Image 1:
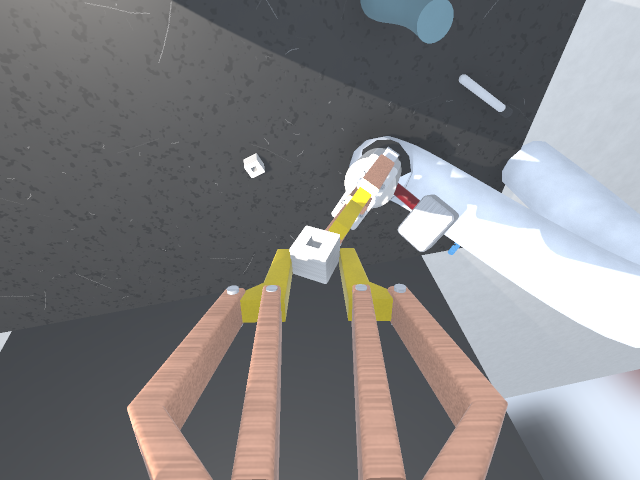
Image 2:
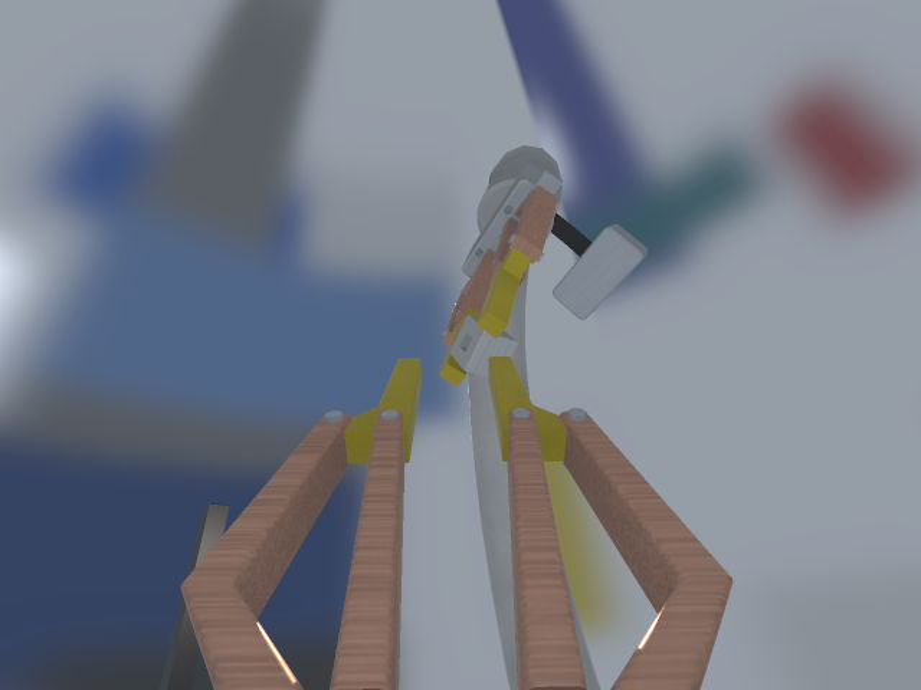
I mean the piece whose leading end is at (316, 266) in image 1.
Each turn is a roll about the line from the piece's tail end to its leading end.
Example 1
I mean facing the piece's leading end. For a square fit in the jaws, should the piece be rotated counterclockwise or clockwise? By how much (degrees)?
Clockwise, 25°
